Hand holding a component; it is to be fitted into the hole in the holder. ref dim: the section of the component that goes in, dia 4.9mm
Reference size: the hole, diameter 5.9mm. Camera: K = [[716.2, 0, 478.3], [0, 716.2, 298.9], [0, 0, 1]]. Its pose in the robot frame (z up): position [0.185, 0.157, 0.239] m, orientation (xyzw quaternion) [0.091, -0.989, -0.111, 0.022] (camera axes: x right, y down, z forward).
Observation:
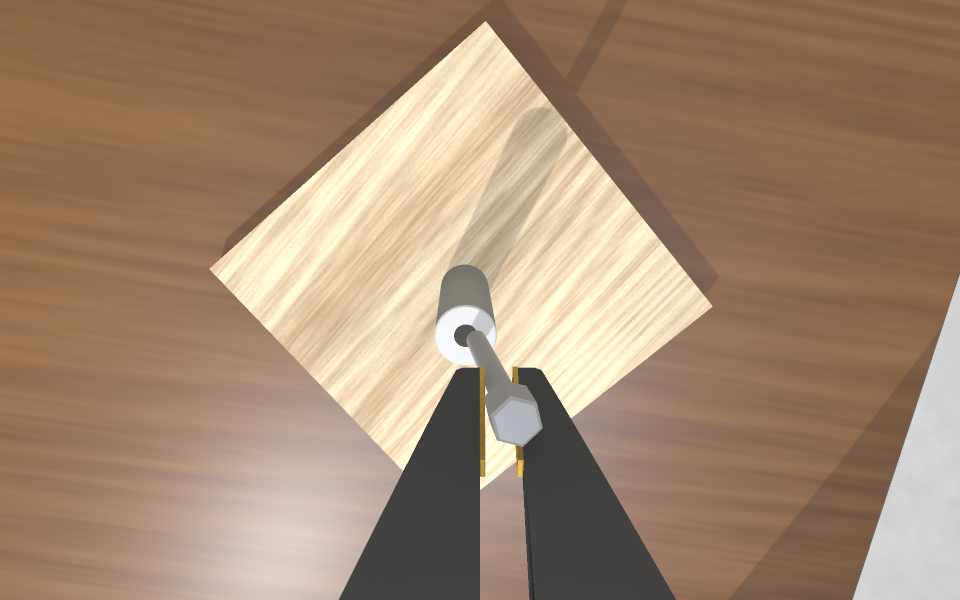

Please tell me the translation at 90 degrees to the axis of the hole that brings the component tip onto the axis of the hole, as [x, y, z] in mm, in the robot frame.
[2.6, 0.1, 0.0]
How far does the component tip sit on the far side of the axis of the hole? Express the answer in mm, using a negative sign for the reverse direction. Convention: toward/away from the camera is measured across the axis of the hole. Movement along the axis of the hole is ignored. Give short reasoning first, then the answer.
Leading end at [476, 340], hole at [465, 335]
Gap along the axis ≈ 2.5 mm
Pushed straight in, it lands at [476, 337]
Its miss has a component of 1.9 px further from the camera
Scale that way ≈ 3.87 px/mm
Offset = 1.9 / 3.87 = 0.5 mm
Answer: +0.5
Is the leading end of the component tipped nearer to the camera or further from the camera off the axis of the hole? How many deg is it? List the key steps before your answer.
If it were straight, the component would be seen about 16° from end-on
It's seen about 13° from end-on
Its tail end leans 16 - 13 = 3° nearer to the camera, so its leading end points further from the camera
Answer: 3° further
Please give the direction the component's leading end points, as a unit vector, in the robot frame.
[0.07, 0.09, -0.99]
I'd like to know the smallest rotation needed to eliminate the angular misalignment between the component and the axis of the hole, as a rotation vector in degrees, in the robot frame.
[-5, 4, 0]
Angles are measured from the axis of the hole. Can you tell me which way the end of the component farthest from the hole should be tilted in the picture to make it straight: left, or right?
Left
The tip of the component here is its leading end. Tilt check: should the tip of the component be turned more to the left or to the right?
right
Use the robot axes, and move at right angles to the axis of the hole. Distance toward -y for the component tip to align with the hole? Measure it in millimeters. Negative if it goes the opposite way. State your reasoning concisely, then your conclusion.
Move to the right ≈ -2.6 mm, along [-0.97, -0.23, 0.00]
Move further from the camera ≈ -0.5 mm, along [-0.23, 0.97, 0.00]
y: -2.6 × -0.23 + -0.5 × 0.97 = 0.1 mm
Answer: -0.1
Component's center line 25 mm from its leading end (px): [488, 364]
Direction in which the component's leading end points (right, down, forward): [-0.10, -0.15, 0.98]
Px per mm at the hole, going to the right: 4.0
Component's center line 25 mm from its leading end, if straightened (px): [478, 373]
